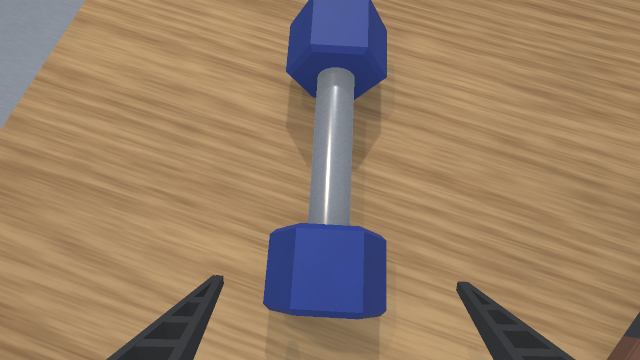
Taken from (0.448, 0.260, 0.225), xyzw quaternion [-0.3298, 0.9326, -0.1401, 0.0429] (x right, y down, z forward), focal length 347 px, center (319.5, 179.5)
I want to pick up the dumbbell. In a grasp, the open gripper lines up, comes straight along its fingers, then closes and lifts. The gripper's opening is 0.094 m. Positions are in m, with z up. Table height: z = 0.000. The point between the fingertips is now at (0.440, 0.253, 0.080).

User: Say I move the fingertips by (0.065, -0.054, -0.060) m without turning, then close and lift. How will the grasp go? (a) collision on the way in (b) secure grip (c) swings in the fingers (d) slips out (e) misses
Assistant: b
